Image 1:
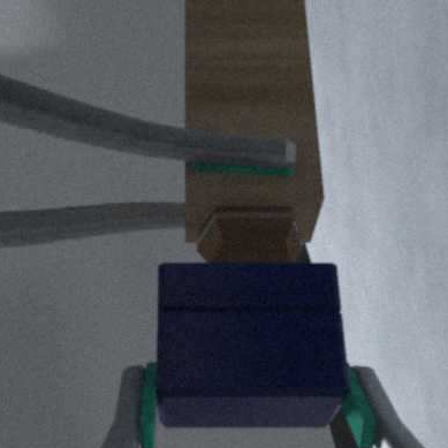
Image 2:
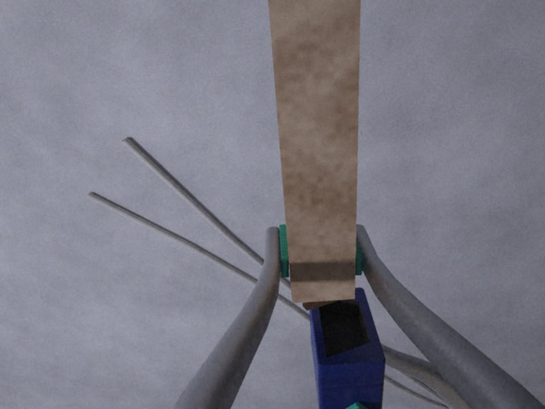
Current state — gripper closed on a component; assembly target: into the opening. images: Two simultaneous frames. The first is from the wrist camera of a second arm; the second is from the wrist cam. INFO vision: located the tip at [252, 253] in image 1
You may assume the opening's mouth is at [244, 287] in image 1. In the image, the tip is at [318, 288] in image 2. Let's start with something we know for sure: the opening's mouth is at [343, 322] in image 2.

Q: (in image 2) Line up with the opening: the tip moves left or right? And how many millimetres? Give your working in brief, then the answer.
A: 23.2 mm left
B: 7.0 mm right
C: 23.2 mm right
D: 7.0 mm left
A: Tip at [318, 288], opening at [343, 322]
Gap along the axis ≈ 11.2 mm
Pushed straight in, it lands at [319, 317]
Its miss has a component of 23.3 px left
Scale that way ≈ 3.34 px/mm
Offset = 23.3 / 3.34 = 7.0 mm
Final answer: B

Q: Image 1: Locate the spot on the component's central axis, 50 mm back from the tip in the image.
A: [243, 63]

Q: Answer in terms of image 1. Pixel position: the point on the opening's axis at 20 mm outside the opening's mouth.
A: [240, 196]

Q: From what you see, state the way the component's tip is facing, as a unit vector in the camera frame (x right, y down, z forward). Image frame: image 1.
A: [0.00, 0.91, -0.41]

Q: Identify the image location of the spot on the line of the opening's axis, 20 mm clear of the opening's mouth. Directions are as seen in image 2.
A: [343, 268]

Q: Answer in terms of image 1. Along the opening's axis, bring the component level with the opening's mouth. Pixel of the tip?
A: [254, 304]

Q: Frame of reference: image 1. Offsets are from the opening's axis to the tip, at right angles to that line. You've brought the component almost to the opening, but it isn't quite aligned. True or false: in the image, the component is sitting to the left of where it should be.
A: False

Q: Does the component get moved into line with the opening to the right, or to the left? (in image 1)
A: left
